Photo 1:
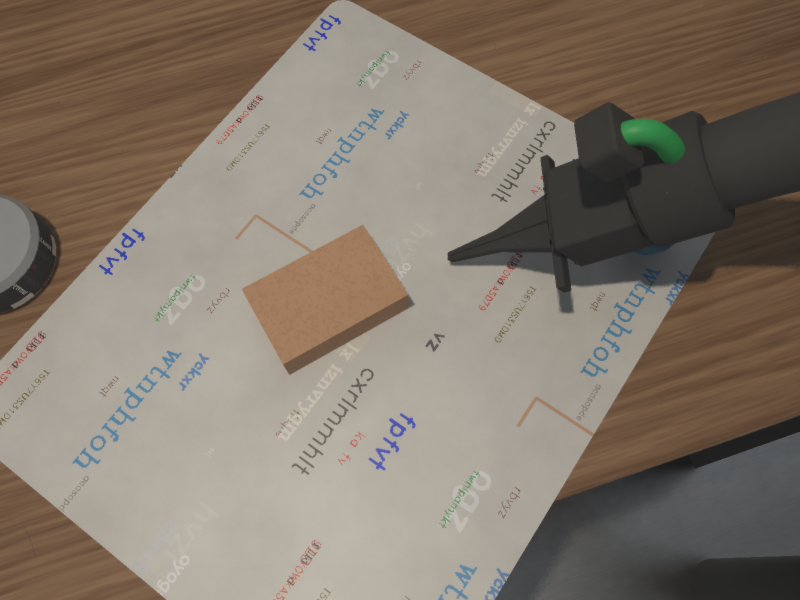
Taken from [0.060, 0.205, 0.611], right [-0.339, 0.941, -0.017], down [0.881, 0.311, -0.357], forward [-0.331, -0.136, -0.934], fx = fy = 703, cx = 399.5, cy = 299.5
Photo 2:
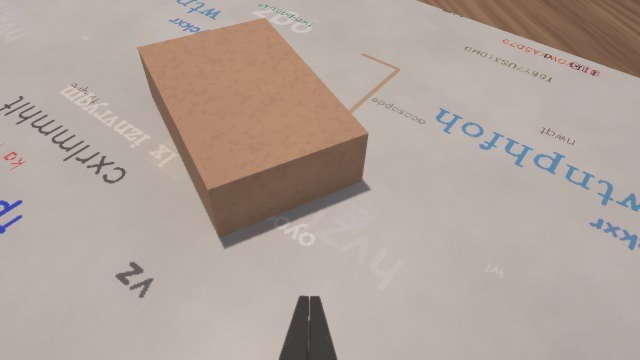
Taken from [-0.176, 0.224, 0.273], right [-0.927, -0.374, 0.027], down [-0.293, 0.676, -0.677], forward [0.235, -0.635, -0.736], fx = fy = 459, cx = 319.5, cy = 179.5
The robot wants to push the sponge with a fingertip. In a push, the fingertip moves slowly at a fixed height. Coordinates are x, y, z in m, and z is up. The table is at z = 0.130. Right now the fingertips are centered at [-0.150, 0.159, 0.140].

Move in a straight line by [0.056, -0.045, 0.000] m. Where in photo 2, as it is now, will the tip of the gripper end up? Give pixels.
[224, 160]

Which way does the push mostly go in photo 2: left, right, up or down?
up

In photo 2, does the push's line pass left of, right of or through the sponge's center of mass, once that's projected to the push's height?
Left of it

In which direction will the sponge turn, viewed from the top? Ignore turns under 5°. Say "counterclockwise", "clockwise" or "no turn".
clockwise
